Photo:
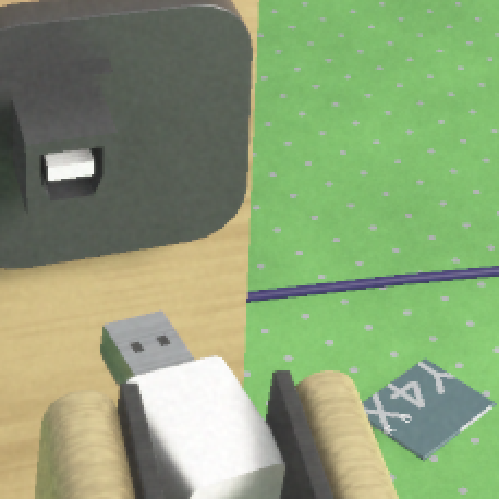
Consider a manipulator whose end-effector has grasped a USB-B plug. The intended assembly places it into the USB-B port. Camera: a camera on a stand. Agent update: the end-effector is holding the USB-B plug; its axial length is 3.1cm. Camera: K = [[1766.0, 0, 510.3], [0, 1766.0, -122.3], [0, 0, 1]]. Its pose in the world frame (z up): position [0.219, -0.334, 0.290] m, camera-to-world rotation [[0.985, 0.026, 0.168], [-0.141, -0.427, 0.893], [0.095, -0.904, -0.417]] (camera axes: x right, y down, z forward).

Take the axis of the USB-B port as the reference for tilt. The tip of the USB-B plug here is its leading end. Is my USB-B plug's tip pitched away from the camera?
No.

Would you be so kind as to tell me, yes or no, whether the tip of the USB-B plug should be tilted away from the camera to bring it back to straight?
Yes

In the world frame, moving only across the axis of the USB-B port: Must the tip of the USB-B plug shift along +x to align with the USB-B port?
No

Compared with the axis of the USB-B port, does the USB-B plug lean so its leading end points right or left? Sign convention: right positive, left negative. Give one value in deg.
-10

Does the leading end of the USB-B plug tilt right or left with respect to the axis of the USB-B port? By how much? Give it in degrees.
Left, 10°

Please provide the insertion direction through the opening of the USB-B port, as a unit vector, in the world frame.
[-0.25, 0.97, 0.00]

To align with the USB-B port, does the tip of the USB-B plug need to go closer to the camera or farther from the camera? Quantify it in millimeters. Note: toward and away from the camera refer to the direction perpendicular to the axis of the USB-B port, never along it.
Closer, 3.9 mm

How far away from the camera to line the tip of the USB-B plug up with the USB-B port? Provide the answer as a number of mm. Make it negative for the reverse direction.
-3.9
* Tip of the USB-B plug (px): (129, 338)
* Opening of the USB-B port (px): (72, 174)
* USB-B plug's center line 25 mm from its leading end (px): (212, 470)
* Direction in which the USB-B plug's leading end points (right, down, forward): [-0.55, -0.43, 0.72]
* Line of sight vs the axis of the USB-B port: 36°
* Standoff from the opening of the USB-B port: 32.7 mm
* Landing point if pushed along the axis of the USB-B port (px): (82, 194)
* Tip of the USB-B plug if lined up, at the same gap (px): (117, 318)
